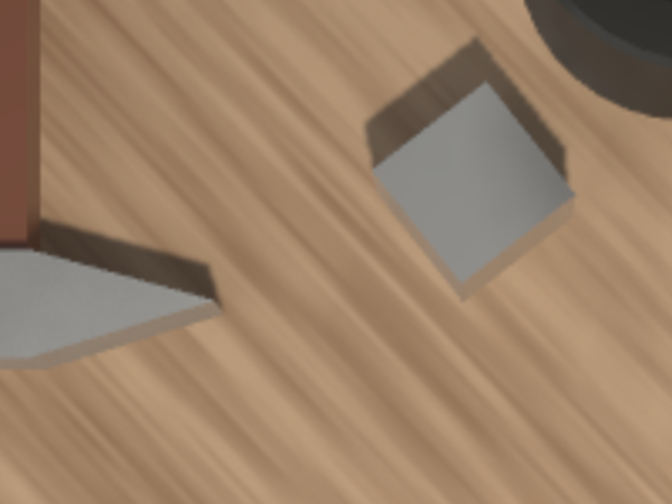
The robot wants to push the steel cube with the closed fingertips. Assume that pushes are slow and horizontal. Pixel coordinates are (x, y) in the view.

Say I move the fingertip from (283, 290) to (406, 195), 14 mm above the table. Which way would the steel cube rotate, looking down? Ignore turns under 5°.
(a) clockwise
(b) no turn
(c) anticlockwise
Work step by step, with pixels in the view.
In the view, it goes mostly right.
The center of mass is at (474, 194).
The push's line passes above the center of mass.
Pushing right, above the center of mass, turns it clockwise.
Answer: a
